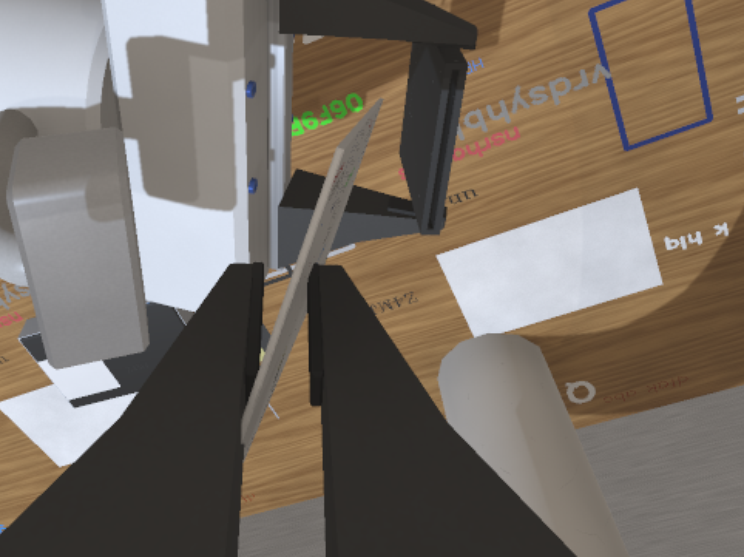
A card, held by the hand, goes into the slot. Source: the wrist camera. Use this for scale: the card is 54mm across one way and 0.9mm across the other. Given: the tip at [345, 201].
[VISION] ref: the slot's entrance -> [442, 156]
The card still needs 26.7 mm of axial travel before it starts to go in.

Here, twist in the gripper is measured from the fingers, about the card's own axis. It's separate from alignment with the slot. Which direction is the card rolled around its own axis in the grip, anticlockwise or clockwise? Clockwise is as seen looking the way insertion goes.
clockwise
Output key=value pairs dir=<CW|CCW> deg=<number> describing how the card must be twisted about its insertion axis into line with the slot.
dir=CCW deg=15
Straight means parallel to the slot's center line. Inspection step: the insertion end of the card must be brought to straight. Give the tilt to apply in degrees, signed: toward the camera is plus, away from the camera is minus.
27°
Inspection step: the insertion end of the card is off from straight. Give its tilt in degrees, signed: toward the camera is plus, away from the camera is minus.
-27°
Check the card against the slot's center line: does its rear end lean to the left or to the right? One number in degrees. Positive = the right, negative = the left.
-4
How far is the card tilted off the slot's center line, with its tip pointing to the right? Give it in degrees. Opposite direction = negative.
4
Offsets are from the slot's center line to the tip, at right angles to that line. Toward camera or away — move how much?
13 mm away from the camera.
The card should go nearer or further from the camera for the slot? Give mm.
Further, 13 mm.
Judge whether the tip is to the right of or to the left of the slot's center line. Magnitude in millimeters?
28 mm left
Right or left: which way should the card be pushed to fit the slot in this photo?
It should be pushed to the right.
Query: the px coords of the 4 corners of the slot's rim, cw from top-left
[452, 72], [458, 72], [433, 228], [428, 228]
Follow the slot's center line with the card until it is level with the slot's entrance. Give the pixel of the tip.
[338, 142]
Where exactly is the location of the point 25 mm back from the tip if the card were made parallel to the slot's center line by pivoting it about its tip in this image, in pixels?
[354, 276]
